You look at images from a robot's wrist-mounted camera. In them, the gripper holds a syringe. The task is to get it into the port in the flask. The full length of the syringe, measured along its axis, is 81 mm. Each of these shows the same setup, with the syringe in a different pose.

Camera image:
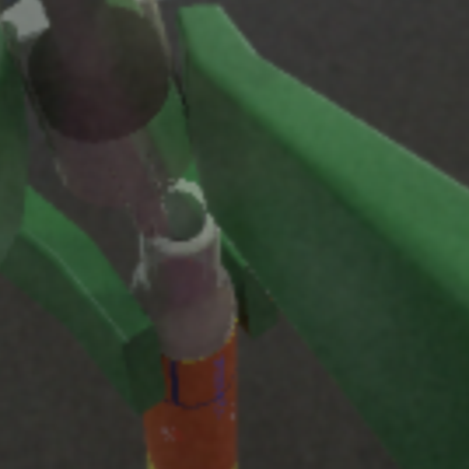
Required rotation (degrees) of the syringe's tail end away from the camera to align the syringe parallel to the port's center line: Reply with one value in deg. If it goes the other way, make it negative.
-5.0

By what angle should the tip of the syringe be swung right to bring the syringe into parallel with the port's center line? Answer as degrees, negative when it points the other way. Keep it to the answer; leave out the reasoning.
-9.9
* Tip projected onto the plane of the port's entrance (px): [154, 255]

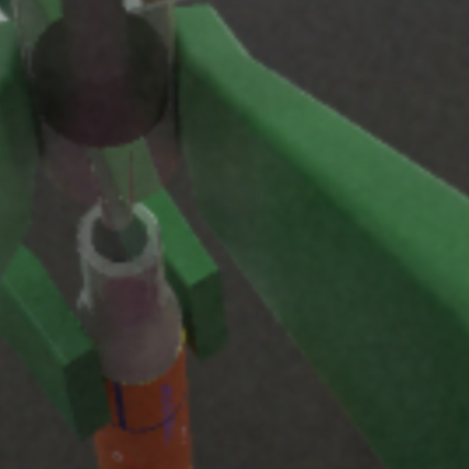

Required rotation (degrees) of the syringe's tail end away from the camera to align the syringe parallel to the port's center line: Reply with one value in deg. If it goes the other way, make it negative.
0.0

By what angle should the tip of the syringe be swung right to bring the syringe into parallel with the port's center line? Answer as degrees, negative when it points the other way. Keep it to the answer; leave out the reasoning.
0.0
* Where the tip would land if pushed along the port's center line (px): [119, 234]

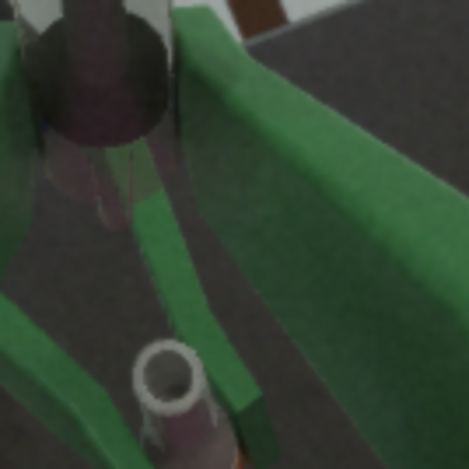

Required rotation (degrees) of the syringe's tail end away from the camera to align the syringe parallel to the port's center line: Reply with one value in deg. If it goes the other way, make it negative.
+2.0

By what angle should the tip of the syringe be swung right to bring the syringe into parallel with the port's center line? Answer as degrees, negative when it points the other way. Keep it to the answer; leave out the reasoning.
+6.3
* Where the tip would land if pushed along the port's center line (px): [168, 382]

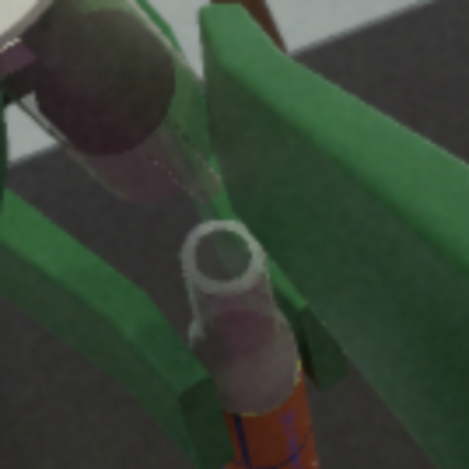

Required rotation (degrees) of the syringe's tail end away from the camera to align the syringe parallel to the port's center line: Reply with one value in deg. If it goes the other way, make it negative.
+8.8

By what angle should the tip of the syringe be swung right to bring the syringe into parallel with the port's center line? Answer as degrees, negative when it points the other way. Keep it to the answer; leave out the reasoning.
-18.9
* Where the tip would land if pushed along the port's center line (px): [217, 239]

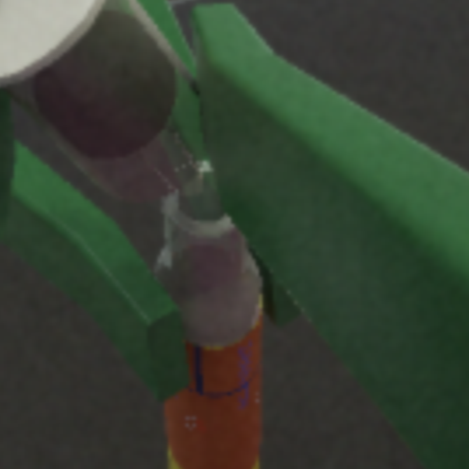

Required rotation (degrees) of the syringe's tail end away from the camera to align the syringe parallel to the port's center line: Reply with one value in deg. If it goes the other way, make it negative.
+11.2

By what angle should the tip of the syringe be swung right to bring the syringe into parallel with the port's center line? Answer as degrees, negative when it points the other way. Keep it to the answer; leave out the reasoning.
-18.8
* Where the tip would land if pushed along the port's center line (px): [189, 197]
